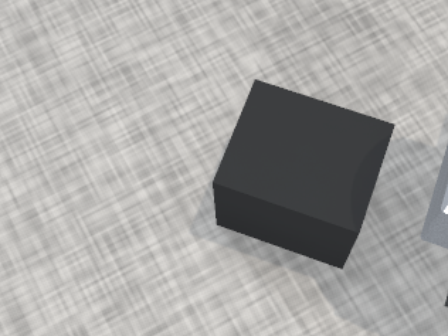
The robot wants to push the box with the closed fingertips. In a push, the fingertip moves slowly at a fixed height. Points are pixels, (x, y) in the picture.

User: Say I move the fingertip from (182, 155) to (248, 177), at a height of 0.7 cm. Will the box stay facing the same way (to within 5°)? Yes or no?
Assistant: Yes
